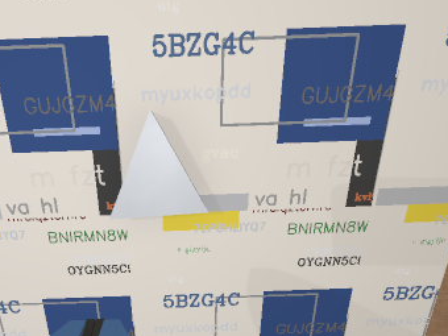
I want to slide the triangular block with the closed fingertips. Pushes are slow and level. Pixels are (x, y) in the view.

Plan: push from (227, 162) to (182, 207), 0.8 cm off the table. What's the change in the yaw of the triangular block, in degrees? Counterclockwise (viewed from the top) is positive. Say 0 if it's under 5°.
-46
